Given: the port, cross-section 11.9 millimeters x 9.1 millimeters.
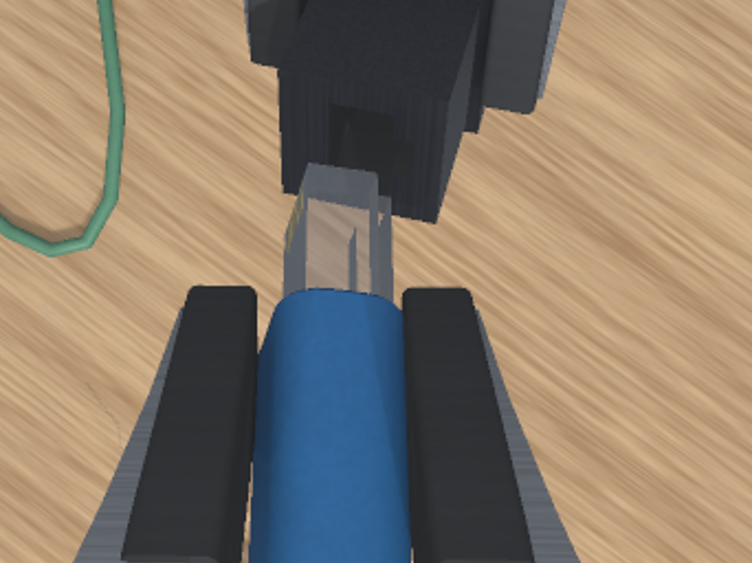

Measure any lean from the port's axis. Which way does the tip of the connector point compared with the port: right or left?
Left

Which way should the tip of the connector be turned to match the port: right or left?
Right

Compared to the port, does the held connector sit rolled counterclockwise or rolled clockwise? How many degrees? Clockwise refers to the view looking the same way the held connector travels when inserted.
clockwise, 13°

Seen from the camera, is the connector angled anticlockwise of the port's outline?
No

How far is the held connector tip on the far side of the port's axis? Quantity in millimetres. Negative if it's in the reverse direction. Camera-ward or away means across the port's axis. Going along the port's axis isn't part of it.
-4.1

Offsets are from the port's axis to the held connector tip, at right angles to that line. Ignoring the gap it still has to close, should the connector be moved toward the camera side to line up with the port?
No
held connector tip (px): [329, 203]
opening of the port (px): [360, 150]
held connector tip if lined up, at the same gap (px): [330, 232]
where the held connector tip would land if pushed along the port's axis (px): [360, 121]
